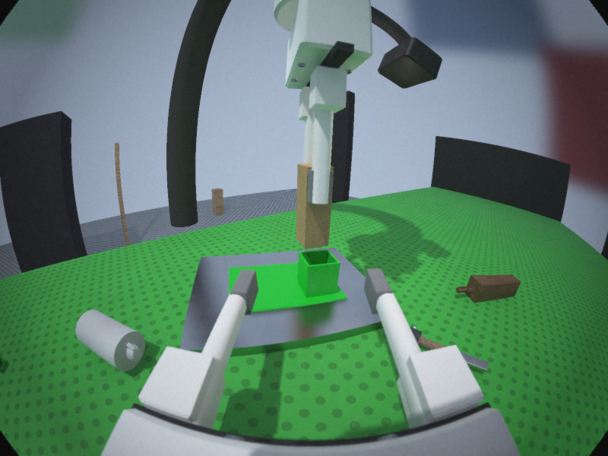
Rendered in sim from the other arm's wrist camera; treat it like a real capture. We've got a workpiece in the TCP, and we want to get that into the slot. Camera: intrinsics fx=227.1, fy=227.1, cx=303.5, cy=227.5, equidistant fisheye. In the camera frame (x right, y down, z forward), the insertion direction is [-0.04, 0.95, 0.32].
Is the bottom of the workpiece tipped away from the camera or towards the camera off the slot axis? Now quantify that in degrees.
away, 3°

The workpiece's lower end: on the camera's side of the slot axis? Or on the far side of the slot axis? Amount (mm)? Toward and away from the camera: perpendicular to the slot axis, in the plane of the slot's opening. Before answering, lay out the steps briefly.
Bottom at (311, 242), slot at (318, 257)
Gap along the axis ≈ 7.0 mm
Pushed straight in, it lands at (311, 250)
Its miss has a component of 6.2 px away from the camera
Scale that way ≈ 0.53 px/mm
Offset = 6.2 / 0.53 = 11.7 mm
Final answer: far side, 11.7 mm

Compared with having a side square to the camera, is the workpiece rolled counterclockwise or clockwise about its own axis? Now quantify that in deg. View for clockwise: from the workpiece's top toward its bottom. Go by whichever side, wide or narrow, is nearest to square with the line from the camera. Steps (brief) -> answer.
Across its bottom, its midline runs from (300, 244) to (322, 241)
Square to the camera, that would run from (300, 242) to (323, 243)
So it's rolled about 24° counterclockwise
Final answer: counterclockwise, 24°

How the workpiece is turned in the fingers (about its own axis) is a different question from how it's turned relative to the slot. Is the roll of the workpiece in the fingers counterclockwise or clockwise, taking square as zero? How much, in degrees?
counterclockwise, 11°
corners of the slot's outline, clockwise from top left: (300, 252), (326, 250), (337, 262), (309, 265)
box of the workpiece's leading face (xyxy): [296, 236, 327, 249]
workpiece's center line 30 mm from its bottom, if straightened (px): (313, 206)
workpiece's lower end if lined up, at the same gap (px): (319, 248)
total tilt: 3°
